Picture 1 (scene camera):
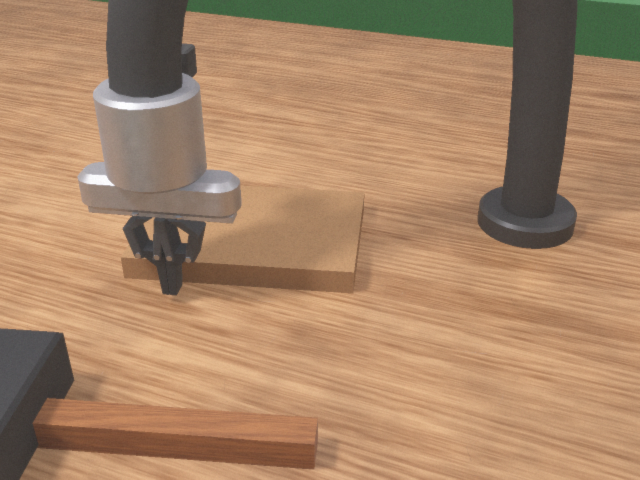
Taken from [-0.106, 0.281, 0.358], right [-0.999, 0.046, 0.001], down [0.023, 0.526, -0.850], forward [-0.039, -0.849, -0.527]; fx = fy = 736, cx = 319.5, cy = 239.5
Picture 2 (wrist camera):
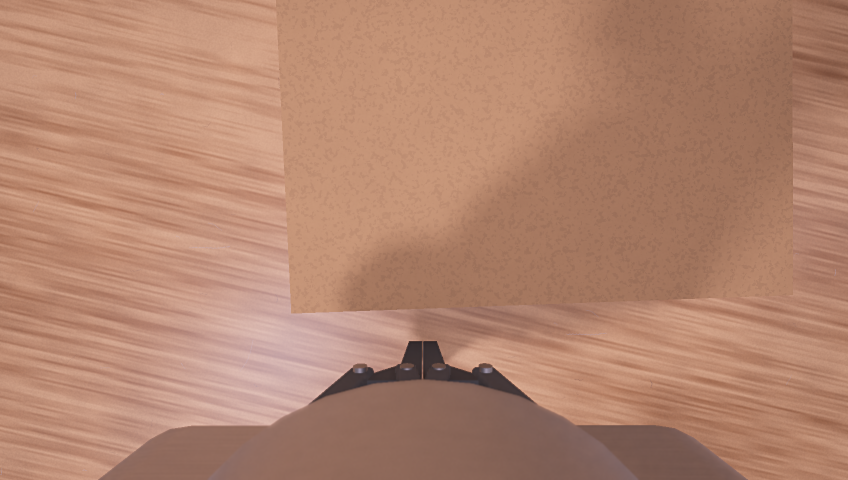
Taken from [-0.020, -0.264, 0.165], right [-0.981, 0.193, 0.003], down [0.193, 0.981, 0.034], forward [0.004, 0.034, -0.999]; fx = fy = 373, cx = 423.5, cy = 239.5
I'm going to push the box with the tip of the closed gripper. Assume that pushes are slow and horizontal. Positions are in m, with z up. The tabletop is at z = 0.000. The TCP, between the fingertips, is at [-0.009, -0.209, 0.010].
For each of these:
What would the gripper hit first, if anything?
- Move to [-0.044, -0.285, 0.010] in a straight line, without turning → The box
